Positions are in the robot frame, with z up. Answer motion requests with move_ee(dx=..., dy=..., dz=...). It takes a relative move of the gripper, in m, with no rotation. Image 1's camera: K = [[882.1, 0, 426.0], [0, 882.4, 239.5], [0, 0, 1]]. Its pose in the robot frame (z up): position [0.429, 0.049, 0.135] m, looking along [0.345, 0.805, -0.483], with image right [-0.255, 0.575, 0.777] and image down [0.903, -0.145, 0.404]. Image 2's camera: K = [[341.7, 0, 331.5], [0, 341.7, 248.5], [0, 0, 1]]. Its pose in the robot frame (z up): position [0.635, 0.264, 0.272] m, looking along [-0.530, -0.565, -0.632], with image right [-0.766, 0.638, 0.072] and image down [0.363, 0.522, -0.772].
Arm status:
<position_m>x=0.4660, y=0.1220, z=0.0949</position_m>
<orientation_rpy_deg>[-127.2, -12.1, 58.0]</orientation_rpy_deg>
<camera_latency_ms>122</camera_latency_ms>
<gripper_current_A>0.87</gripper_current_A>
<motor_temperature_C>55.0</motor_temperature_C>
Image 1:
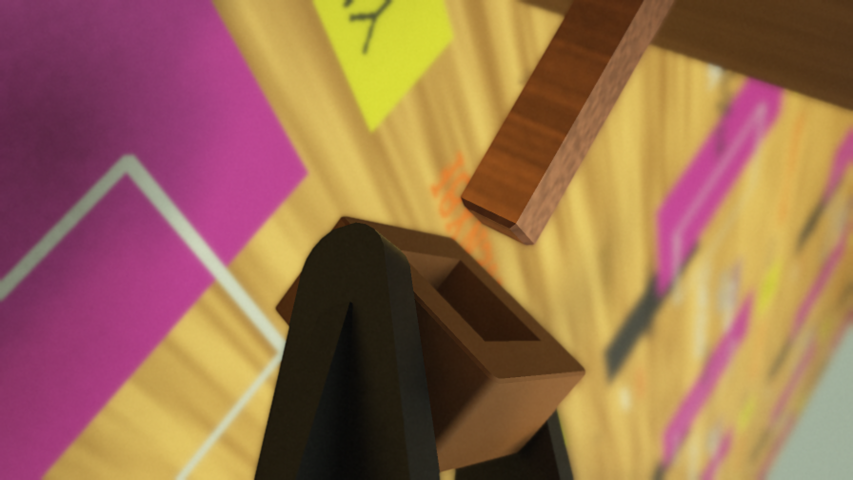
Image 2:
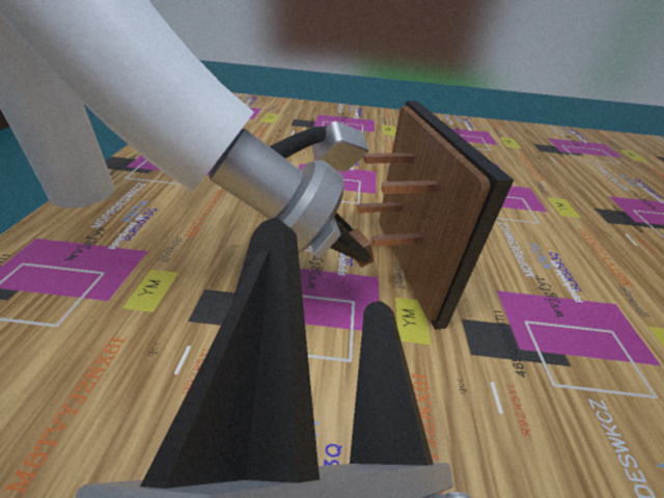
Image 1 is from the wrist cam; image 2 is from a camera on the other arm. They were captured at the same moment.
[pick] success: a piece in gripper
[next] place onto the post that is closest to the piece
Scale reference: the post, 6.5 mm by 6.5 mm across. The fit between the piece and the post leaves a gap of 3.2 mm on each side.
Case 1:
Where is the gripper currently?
x=0.4660, y=0.1220, z=0.0949

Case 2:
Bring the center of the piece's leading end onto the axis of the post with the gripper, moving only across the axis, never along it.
move_ee(dx=-0.0019, dy=-0.0035, dz=0.0003)
